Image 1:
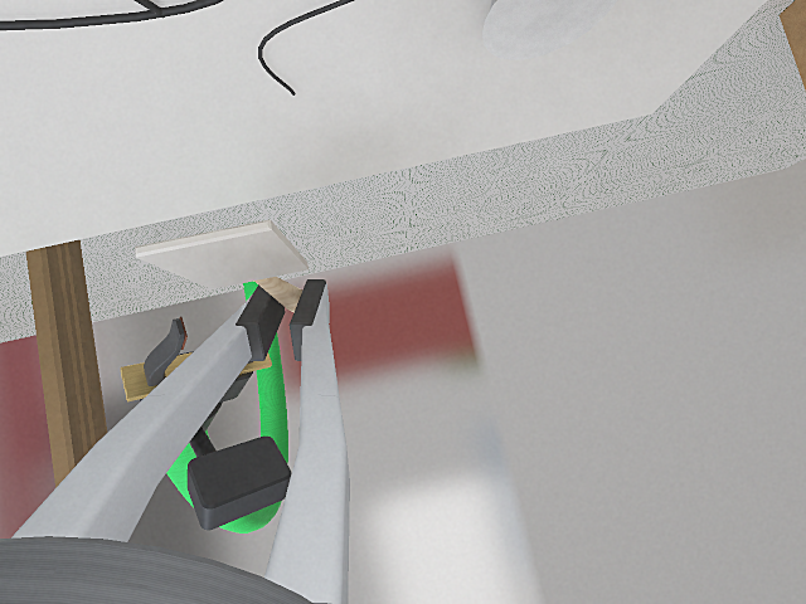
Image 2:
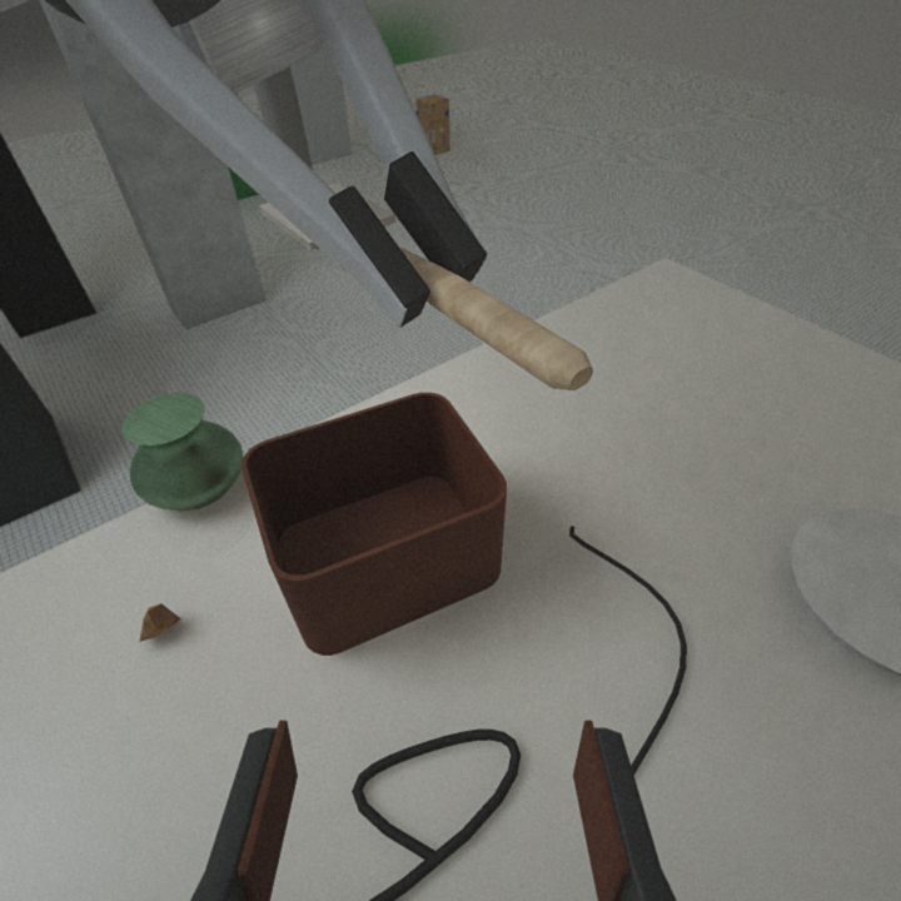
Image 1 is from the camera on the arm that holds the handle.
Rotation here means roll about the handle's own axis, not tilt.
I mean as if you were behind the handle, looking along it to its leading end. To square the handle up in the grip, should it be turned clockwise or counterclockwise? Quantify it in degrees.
12° clockwise

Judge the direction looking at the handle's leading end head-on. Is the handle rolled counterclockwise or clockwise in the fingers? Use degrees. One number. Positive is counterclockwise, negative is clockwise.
-12
